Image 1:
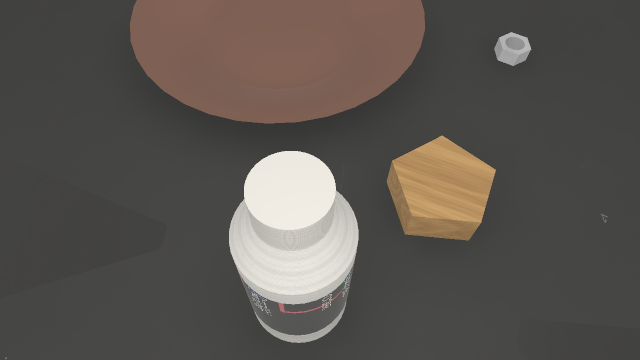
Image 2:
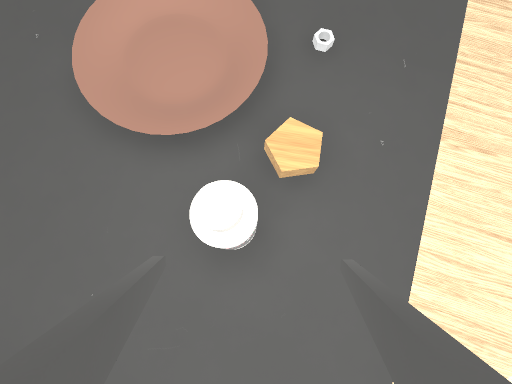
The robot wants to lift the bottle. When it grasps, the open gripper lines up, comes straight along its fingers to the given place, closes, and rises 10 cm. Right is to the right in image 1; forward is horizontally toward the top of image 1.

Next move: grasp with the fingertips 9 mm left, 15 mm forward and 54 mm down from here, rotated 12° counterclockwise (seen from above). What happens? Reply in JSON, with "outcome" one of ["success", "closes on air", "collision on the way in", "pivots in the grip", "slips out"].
{"outcome": "slips out"}
